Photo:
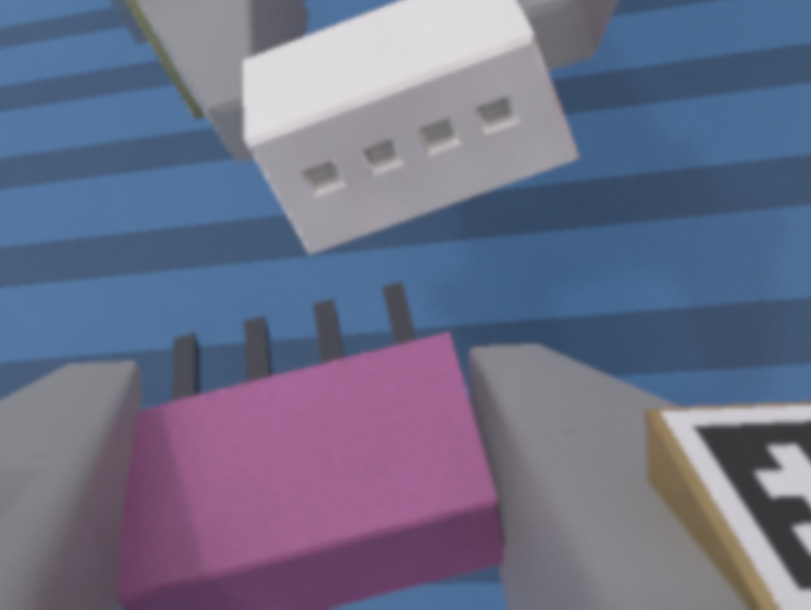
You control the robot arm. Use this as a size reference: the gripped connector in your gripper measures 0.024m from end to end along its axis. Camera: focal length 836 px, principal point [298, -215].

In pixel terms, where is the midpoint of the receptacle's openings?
[410, 147]
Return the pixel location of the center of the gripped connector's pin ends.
[290, 316]
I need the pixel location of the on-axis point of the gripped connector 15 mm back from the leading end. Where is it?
[306, 462]
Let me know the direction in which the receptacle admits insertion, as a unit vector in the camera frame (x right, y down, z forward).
[-0.06, -0.36, 0.93]
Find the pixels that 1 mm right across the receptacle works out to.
7.7
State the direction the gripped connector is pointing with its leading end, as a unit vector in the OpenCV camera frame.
[-0.11, -0.34, 0.93]
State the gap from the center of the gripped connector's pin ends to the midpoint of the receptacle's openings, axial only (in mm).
16.5
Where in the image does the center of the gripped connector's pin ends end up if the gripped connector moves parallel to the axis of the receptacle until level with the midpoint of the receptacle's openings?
[283, 197]
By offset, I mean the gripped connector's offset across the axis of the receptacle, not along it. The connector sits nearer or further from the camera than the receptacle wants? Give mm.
Further, 5.3 mm.
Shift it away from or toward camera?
Toward
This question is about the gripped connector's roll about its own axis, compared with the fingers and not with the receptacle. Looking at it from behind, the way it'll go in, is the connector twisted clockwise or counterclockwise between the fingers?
counterclockwise
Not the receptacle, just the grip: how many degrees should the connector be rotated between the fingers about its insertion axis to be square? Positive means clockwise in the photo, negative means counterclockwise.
10.0°
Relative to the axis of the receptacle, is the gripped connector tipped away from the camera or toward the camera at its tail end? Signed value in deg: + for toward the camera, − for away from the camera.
0.3
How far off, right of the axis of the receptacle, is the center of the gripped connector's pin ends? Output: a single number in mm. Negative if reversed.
-17.3
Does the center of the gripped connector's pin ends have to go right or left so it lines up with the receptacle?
Right
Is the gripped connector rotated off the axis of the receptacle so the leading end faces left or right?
Left
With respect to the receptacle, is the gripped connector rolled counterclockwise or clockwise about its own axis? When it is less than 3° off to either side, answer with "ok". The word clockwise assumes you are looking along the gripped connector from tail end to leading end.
Clockwise
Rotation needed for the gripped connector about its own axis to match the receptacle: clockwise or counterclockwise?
Counterclockwise
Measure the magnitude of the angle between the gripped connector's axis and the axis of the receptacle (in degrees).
2.6
